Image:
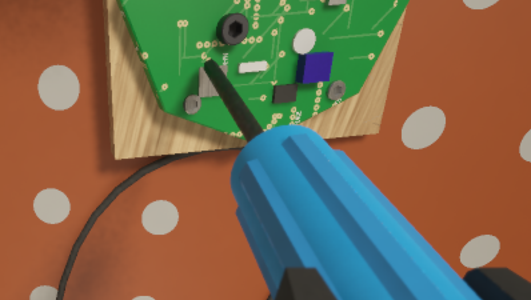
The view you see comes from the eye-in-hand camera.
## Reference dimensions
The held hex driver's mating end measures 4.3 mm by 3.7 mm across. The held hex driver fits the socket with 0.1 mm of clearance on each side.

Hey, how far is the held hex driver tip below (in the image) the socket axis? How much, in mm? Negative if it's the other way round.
11.0
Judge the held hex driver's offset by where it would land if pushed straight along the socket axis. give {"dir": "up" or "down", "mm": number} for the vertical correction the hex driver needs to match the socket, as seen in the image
{"dir": "up", "mm": 11.0}
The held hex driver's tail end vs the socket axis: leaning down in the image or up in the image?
down
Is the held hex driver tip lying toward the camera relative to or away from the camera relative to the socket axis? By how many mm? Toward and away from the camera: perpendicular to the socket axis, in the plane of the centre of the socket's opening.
6.0 mm toward
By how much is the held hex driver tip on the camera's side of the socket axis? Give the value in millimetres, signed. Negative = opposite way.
6.0
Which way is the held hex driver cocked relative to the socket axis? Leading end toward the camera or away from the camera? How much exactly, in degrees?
3 deg away
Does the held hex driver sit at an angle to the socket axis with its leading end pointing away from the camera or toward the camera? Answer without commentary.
away
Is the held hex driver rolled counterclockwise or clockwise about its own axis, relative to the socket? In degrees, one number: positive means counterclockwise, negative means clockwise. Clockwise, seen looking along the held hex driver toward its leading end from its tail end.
-4
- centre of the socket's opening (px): [235, 29]
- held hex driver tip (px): [209, 65]
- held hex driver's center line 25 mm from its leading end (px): [226, 91]
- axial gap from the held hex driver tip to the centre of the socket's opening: 1.4 mm
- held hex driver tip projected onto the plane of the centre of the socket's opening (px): [208, 65]
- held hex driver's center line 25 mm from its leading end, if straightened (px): [235, 72]
